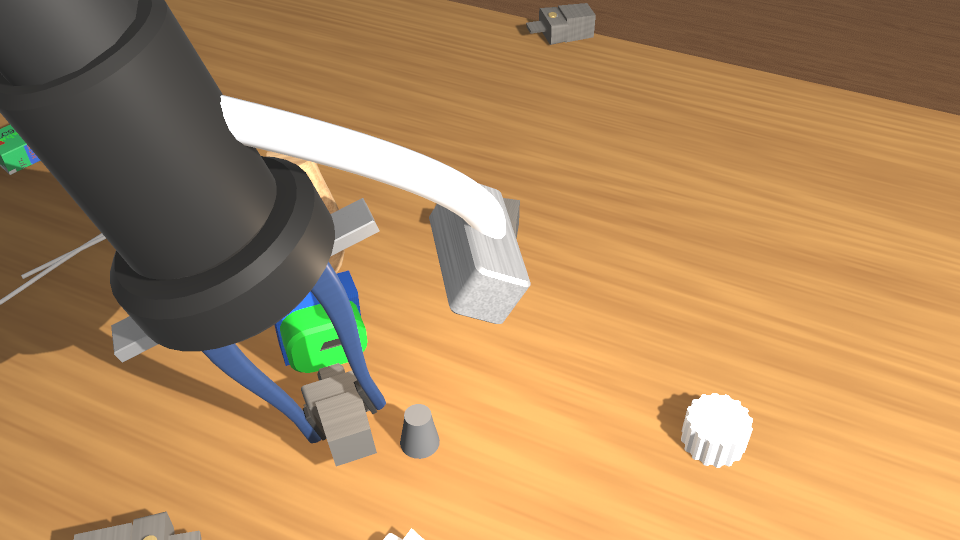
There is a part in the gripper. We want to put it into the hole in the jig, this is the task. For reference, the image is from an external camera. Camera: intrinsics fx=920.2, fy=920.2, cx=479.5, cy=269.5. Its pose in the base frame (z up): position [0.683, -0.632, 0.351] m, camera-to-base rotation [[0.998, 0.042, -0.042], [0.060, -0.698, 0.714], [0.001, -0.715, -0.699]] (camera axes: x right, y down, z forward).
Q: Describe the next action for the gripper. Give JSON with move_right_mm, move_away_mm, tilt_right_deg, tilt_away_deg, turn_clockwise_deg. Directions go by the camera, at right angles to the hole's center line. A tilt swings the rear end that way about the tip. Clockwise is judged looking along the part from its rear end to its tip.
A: {"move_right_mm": 6.7, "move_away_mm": -0.5, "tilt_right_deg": 2, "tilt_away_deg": 2, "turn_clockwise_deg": 4}

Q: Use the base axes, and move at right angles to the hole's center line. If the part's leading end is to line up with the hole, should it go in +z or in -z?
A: +z

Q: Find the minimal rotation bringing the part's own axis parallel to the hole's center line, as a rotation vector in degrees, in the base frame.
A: [1, 1, 3]

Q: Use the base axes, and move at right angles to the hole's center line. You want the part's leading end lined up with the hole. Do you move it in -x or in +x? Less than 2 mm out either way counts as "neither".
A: +x

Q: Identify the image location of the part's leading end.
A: [329, 367]

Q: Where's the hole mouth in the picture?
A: [335, 342]

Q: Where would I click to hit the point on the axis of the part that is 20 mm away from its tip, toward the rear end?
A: [338, 399]

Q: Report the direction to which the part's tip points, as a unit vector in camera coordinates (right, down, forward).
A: [-0.32, -0.64, 0.70]

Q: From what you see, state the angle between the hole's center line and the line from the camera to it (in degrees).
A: 49

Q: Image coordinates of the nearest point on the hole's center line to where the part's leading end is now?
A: [343, 361]

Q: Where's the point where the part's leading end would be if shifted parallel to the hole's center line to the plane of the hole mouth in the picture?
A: [322, 348]
